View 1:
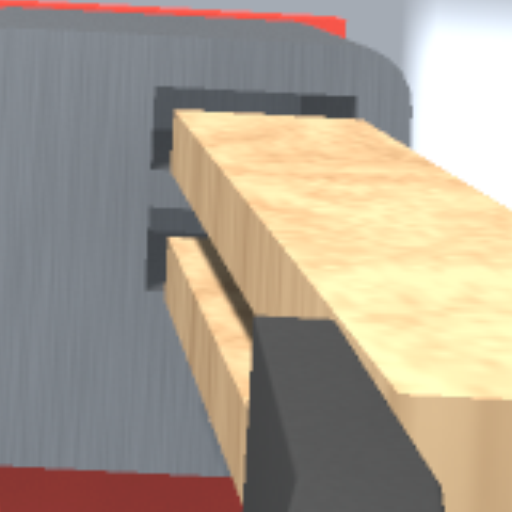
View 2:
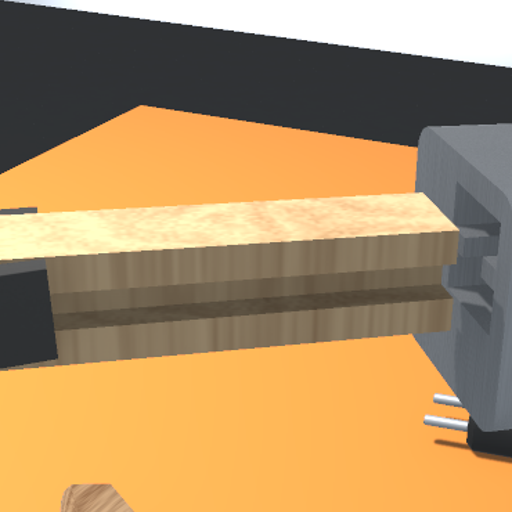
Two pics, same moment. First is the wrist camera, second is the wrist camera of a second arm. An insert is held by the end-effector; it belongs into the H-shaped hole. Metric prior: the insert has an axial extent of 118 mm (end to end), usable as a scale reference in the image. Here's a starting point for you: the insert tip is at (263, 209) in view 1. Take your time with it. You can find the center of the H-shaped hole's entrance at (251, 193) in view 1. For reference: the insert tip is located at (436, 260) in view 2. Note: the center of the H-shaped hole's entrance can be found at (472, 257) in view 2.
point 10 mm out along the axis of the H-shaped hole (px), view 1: (263, 207)
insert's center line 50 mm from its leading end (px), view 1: (346, 309)
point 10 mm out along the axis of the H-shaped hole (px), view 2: (437, 259)
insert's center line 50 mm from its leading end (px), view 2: (252, 273)
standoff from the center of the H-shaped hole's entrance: 10 mm
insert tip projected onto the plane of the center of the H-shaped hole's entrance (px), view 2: (472, 257)
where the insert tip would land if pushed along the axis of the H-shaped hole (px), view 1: (251, 194)

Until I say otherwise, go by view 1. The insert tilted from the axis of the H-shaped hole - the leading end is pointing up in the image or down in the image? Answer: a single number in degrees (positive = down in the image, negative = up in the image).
0
